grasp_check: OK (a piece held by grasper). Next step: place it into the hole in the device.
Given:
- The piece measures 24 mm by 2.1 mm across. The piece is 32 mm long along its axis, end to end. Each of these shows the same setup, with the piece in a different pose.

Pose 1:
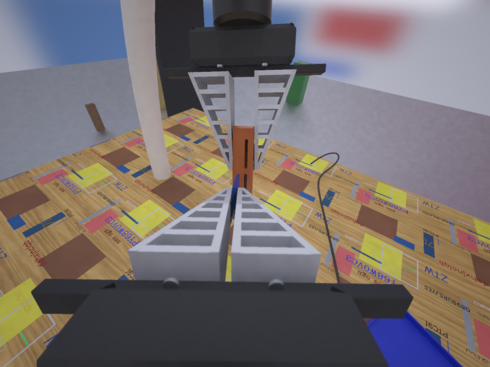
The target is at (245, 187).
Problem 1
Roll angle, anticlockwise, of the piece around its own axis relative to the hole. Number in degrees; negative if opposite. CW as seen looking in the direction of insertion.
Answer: 0
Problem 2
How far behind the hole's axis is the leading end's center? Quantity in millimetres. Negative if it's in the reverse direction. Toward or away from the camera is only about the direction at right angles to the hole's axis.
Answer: 0
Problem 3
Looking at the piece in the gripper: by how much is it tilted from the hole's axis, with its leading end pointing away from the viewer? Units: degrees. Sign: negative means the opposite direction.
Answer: -2
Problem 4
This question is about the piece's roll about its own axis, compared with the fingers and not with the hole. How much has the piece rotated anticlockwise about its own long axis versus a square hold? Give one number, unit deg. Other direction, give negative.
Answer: 0

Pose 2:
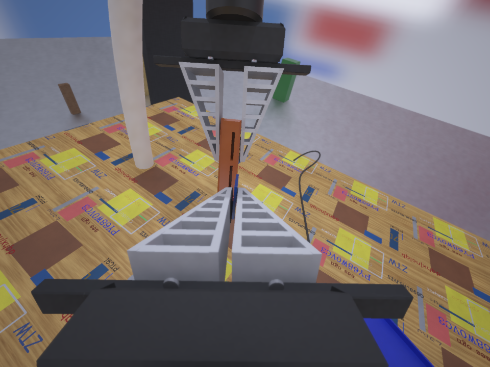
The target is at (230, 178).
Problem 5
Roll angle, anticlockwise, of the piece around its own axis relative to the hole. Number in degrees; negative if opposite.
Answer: -1
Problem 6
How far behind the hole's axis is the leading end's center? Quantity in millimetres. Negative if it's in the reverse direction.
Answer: 2
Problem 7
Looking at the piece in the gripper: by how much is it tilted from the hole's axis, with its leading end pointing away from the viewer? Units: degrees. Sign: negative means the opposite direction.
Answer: 0
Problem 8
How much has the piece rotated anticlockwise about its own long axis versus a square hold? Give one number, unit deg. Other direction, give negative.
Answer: -4

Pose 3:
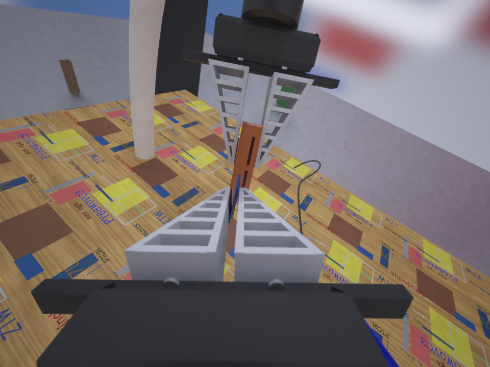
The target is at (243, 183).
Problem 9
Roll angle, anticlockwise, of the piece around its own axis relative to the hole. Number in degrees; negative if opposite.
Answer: -1
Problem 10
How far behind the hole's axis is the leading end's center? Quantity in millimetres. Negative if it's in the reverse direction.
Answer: 1
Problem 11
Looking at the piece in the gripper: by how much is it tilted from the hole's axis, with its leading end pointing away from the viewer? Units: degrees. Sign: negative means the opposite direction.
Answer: 0
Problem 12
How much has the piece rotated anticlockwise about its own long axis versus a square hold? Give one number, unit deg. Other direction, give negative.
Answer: -12

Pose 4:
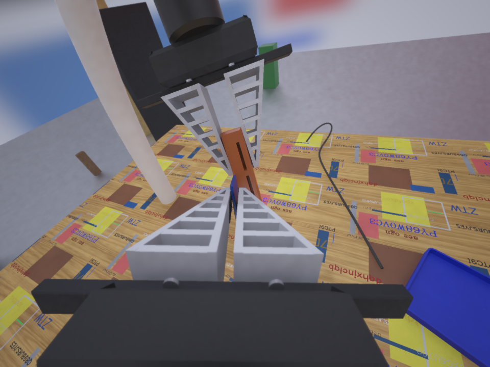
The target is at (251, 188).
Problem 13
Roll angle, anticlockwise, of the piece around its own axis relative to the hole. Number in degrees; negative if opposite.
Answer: -8
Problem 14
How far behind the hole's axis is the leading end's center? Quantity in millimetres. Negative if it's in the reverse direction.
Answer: -2
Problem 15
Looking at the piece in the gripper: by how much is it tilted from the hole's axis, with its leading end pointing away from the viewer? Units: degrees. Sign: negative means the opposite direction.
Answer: 2
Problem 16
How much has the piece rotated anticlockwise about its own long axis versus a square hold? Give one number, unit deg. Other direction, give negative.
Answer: 9

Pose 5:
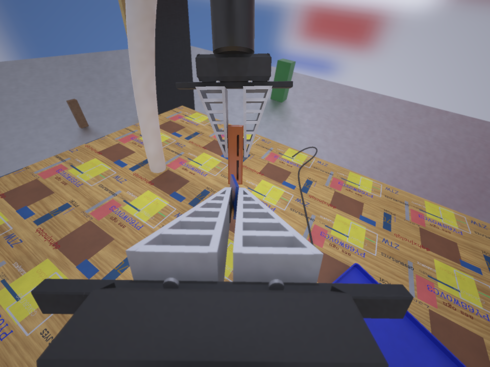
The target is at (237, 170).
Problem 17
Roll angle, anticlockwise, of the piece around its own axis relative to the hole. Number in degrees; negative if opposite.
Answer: -4
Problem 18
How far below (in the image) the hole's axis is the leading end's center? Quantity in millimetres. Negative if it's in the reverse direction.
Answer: -2
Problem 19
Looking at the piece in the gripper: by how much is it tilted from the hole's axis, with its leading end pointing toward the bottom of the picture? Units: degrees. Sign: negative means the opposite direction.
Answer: 0
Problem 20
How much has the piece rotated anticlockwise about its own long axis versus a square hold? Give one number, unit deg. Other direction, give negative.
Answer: -4

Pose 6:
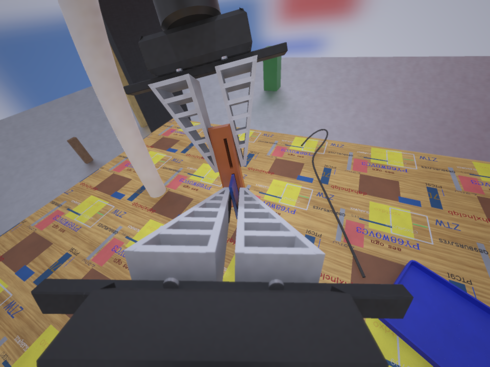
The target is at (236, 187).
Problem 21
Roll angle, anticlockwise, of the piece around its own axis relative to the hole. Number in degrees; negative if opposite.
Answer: 0
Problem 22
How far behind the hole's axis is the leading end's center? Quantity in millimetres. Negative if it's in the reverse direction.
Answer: 0
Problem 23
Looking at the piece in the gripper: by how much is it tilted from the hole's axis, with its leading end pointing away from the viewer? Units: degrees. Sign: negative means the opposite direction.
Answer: 0
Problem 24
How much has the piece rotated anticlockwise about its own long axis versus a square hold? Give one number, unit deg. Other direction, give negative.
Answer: 13

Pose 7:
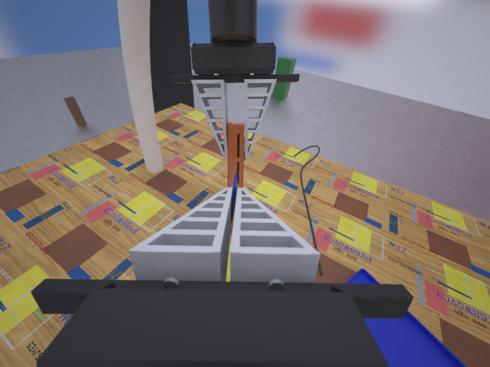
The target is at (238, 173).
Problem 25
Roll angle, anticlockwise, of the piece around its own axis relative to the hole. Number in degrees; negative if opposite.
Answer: 0
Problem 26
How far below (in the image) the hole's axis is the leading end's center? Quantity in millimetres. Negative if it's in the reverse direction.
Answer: 0
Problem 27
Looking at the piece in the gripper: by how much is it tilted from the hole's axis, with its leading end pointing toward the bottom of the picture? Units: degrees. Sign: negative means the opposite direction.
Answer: 0
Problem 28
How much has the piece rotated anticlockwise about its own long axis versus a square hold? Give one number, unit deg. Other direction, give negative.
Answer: 0

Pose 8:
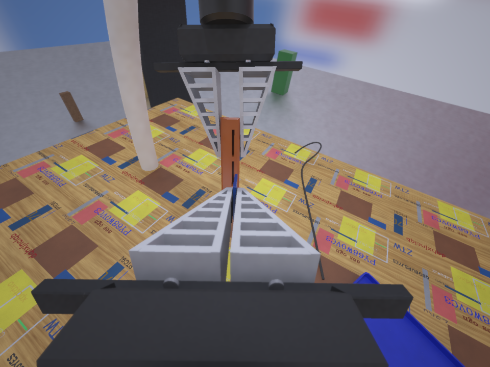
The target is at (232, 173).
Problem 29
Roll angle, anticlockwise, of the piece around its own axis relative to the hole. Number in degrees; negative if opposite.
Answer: 0
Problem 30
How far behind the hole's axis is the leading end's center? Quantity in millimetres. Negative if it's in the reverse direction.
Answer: 3
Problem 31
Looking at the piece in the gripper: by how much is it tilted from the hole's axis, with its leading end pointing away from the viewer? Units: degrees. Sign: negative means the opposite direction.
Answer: 0
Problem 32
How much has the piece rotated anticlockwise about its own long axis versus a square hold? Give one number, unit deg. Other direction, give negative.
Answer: 0
